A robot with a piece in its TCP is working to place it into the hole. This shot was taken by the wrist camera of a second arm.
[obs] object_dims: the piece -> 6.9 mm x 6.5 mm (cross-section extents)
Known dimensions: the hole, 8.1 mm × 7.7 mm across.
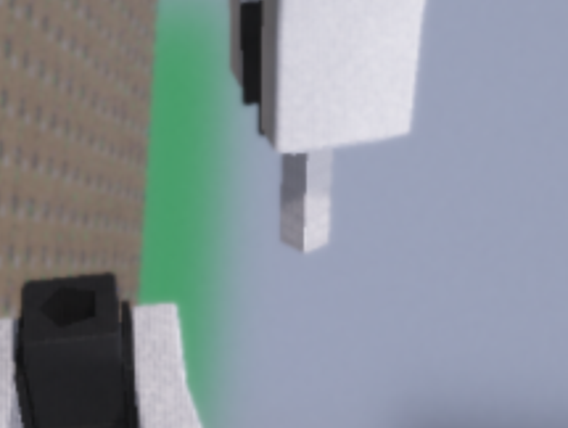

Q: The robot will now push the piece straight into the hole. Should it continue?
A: No. Twist the piece 6° clockwise, as seen from its tail end. Move the piece 33.0 mm left and 10.2 mm to the near side. Then slide it straight in.
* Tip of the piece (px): (303, 237)
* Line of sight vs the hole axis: 47°
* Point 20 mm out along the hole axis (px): (53, 188)
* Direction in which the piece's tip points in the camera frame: [0.01, 0.82, 0.57]
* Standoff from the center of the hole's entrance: 1.7 mm
